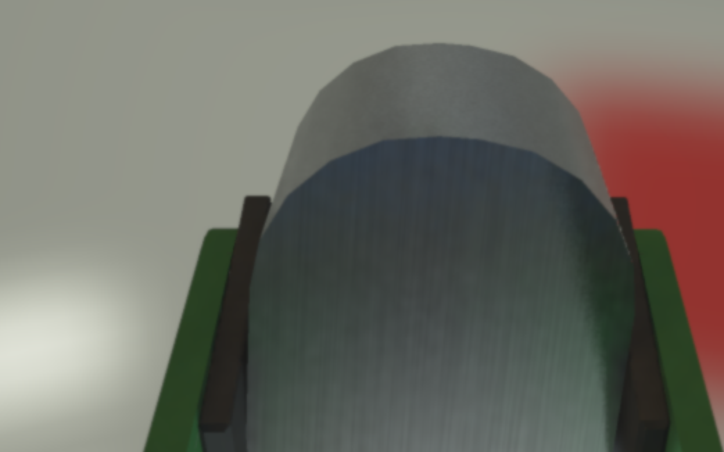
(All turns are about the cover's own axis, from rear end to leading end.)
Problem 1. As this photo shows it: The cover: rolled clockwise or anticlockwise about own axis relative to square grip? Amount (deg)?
4° clockwise
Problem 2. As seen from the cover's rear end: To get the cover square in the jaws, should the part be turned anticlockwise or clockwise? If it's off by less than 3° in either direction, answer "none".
Anticlockwise
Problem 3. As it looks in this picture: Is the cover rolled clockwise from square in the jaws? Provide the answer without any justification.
Yes
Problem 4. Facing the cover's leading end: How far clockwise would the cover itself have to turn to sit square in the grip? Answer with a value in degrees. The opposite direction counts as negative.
4
